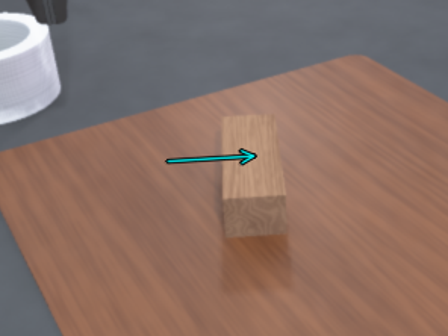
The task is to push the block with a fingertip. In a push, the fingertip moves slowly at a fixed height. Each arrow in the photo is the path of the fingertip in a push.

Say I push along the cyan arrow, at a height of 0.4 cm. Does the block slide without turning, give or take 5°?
No.
